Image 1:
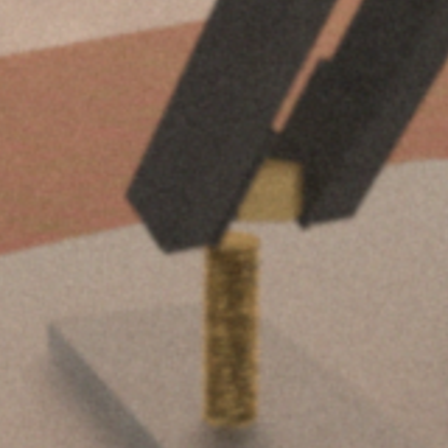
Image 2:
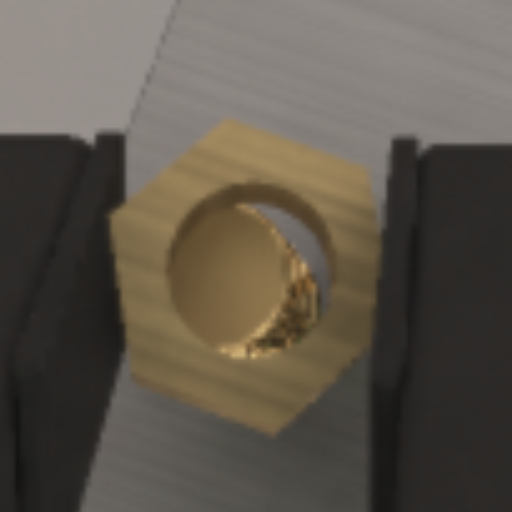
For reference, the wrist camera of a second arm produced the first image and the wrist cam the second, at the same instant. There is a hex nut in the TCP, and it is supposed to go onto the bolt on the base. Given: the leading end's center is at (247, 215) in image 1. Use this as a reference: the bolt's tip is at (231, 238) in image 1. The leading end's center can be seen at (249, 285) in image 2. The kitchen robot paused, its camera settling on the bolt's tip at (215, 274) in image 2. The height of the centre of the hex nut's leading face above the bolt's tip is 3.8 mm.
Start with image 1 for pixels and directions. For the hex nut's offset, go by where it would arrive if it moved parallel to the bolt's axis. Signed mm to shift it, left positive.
2.6 mm
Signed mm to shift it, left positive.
2.6 mm
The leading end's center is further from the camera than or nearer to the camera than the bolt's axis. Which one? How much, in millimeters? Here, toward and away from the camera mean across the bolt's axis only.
0.9 mm further
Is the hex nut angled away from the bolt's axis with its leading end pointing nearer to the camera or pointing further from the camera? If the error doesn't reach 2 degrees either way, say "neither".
nearer
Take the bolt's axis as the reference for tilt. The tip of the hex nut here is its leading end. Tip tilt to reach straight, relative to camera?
6.1° away from the camera.
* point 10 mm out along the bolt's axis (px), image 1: (232, 180)
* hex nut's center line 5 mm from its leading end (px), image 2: (251, 275)
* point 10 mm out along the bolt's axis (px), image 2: (198, 262)
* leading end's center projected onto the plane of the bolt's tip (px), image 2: (255, 289)
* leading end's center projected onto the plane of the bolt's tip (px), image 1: (247, 236)
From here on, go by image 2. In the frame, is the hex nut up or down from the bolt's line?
It's down from the line in the frame.
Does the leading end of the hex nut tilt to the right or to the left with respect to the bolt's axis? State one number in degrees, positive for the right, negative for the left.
-6.2
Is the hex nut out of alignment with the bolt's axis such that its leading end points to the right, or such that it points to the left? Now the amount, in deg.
6.2 degrees left
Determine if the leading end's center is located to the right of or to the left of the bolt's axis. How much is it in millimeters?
2.6 mm right
